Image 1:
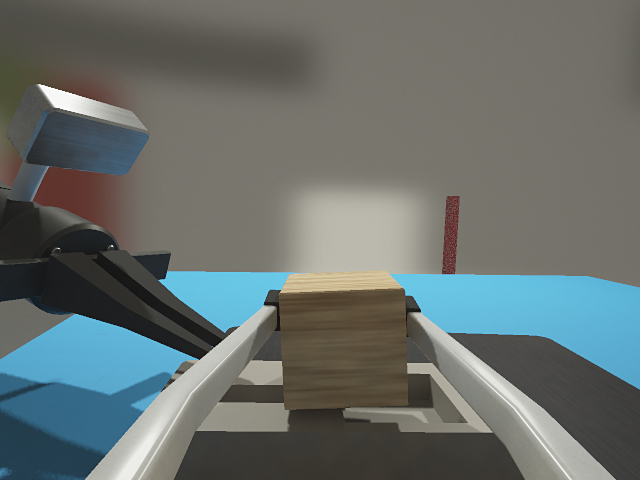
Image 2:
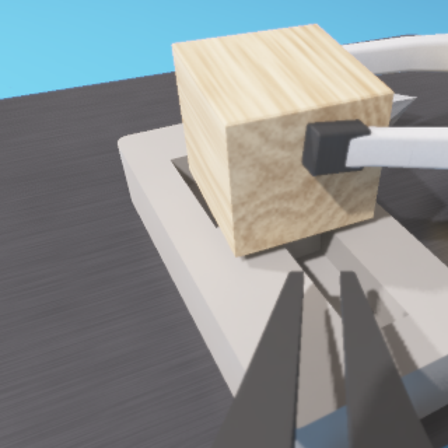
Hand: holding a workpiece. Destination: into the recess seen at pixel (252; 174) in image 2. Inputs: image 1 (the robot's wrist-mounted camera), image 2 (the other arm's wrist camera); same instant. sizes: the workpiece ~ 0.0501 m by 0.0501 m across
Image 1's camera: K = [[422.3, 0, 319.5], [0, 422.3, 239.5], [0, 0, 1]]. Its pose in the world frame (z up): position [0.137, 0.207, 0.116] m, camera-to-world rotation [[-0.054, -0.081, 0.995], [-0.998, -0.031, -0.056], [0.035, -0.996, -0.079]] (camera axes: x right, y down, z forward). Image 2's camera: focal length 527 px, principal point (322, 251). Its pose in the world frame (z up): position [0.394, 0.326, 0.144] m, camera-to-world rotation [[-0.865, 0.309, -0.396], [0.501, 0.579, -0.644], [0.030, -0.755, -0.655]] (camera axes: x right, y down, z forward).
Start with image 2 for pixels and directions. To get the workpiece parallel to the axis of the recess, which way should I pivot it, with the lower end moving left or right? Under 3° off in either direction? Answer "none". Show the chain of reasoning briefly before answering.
Lower end at (278, 193)
30 mm back along its center line: (278, 120)
If it were straight, that would be at (275, 116)
The difference has a component of 2.1 px right
At about 3.12 px/mm, that's 2.1 / 3.12 = 0.7 mm
Its back end leans asin(0.7 / 30) = 1° that way, so its lower end points left
=> none

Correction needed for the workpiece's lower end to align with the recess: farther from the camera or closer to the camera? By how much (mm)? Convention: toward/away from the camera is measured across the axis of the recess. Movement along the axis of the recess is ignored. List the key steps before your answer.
Image 2: lower end at (278, 193), recess at (252, 174)
Image 1: lower end at (343, 383), recess at (393, 394)
Let g be the gap along the axis, d the offset away from image 2's camera, and s the offset to the right in image 2
s ≈ 9.1 mm
In image 2 it looks -7.4 mm out along the axis: 0.84 g + 0.54 d - 0.01 s = -7.4
In image 1 it looks -22.9 mm across the axis (right is positive): 0.99 d - 0.17 s = -22.9
Solving: g = 5.2 mm, d = -21.6 mm
=> farther, 21.6 mm

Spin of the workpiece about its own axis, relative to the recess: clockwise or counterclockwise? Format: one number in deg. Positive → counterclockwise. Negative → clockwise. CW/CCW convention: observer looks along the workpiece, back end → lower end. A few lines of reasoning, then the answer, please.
Across its lower end, its midline runs from (212, 210) to (338, 178)
Matched to the recess, that would run from (213, 213) to (336, 176)
So it's rolled about 4° clockwise
=> -4

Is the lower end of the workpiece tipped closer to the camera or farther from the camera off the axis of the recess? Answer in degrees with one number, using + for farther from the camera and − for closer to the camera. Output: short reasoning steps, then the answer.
If it were straight, the workpiece would be seen about 55° from end-on
It's seen about 51° from end-on
Its back end leans 55 - 51 = 4° closer to the camera, so its lower end points farther from the camera
=> 4

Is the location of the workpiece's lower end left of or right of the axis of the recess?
right
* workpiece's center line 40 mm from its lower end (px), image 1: (340, 297)
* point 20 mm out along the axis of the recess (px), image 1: (395, 352)
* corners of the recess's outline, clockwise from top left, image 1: (334, 372), (429, 373), (468, 423), (345, 422)
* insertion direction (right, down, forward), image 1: [-0.03, 1.00, 0.08]
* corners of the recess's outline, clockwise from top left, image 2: (169, 159), (281, 132), (341, 189), (216, 228)
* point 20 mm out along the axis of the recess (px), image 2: (249, 128)
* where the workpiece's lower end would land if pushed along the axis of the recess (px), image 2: (278, 205)
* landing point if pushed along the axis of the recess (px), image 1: (342, 393)
